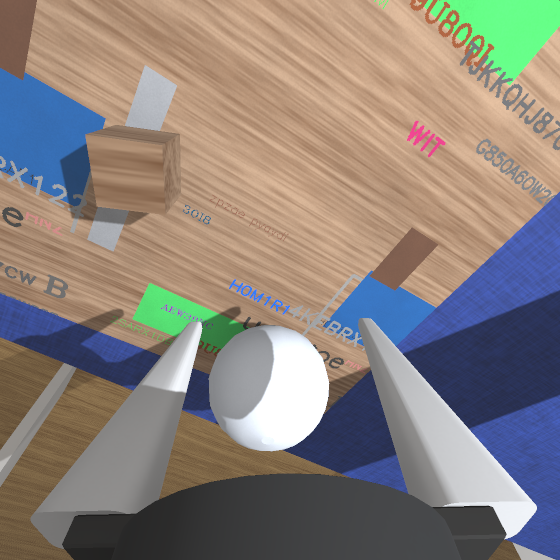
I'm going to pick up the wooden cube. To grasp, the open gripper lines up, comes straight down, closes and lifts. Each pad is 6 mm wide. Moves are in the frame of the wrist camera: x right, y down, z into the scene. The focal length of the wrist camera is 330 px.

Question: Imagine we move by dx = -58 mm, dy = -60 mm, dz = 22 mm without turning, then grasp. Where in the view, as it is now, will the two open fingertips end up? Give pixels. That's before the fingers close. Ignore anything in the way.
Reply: (92, 195) and (228, 192)

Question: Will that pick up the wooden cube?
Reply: Yes.

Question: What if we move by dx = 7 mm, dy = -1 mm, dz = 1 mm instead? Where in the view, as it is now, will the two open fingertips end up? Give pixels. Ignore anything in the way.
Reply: (218, 323) and (373, 320)

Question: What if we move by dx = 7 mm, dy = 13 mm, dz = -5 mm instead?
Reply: (215, 358) and (377, 355)

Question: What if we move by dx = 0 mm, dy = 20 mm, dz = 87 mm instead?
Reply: (231, 337) and (328, 335)

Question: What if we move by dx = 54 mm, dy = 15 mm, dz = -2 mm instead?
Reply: (330, 362) and (489, 359)

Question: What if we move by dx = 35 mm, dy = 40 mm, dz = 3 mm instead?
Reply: (284, 416) and (436, 413)

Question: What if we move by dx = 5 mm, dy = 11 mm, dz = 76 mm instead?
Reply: (237, 326) and (338, 324)

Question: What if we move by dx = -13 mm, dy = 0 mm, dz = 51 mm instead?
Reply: (200, 313) and (315, 311)

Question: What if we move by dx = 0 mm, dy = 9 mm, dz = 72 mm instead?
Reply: (228, 323) and (331, 321)
